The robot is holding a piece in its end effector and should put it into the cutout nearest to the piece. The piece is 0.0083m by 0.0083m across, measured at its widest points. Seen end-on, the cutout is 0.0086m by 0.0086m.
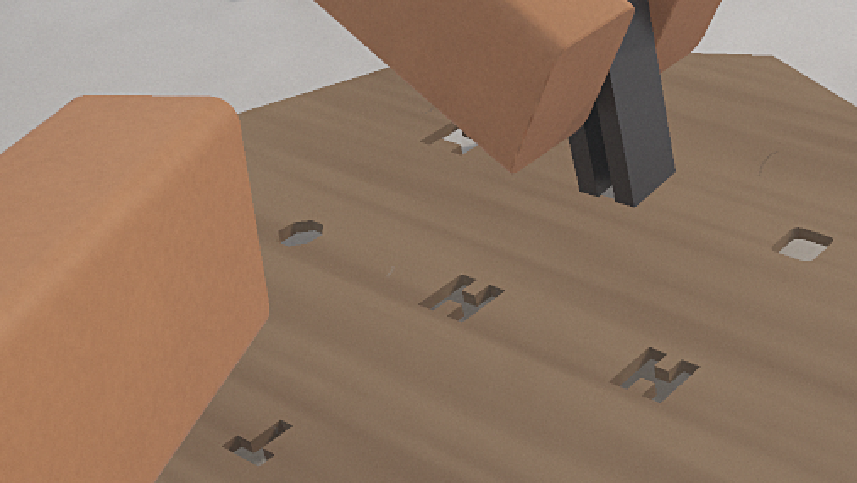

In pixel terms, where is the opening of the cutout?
(654, 374)
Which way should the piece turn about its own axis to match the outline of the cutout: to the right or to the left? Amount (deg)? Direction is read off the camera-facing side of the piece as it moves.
2 degrees left
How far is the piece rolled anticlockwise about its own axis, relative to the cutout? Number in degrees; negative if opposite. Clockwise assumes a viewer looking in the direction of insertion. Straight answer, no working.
+2
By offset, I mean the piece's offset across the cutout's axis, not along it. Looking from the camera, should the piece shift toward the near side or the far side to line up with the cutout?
Near side
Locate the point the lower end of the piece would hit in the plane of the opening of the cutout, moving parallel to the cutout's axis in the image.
(652, 368)
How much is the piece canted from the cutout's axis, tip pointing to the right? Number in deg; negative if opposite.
+2
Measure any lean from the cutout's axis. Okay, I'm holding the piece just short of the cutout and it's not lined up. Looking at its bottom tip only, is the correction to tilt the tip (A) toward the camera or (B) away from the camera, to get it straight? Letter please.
A
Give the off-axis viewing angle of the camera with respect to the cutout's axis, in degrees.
52
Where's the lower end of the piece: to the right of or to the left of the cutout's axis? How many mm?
0 mm
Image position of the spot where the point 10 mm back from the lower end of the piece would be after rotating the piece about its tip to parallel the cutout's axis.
(617, 107)
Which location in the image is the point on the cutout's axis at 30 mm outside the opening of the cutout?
(628, 175)
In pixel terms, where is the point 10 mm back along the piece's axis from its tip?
(614, 110)
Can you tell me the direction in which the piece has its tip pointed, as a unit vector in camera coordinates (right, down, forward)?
[0.10, 0.82, 0.57]
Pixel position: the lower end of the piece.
(627, 181)
